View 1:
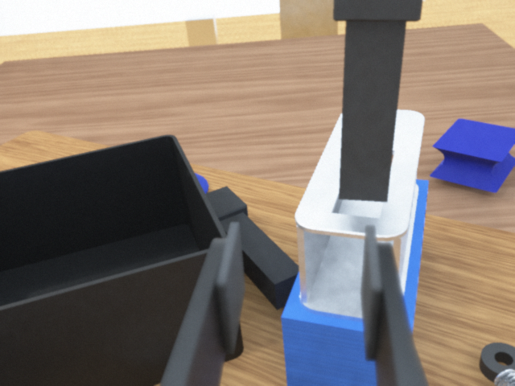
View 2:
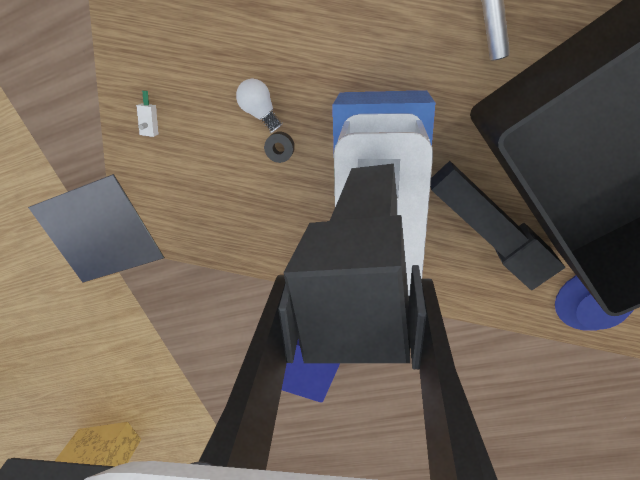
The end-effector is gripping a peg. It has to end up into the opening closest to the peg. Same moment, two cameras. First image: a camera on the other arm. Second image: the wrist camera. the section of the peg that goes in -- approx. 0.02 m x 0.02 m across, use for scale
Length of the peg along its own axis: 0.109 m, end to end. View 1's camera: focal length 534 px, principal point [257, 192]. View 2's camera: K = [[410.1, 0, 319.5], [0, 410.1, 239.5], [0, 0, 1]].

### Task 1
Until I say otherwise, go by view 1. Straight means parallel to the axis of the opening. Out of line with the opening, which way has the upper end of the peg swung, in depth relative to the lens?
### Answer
Toward the lens
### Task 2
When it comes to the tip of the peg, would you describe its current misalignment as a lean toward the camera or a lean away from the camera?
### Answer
Away
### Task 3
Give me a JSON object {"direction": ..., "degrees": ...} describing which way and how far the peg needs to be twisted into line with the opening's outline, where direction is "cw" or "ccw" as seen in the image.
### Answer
{"direction": "cw", "degrees": 7}
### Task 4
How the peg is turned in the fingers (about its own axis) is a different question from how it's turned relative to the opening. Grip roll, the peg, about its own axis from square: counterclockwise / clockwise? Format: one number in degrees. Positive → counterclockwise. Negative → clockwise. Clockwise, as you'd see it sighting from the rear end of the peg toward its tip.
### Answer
+7
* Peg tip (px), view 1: [363, 187]
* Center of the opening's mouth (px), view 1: [358, 202]
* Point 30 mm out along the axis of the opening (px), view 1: [359, 141]
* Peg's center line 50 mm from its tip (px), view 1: [371, 78]
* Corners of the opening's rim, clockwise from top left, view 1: [340, 188], [385, 192], [379, 218], [331, 213]
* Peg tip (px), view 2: [374, 186]
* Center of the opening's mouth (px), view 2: [378, 179]
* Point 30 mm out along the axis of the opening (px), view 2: [377, 202]
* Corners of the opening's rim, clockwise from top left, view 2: [357, 159], [400, 158], [398, 198], [357, 198]
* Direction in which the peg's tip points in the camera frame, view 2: [0.18, -0.42, 0.89]
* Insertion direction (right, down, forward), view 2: [0.13, -0.46, 0.88]
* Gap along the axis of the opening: 7.5 mm
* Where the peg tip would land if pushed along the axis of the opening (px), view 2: [374, 180]
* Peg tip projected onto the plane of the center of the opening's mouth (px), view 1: [363, 201]
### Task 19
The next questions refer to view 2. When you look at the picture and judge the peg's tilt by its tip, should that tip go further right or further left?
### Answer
The tip should go further left.
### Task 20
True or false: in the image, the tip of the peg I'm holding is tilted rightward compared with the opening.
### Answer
True
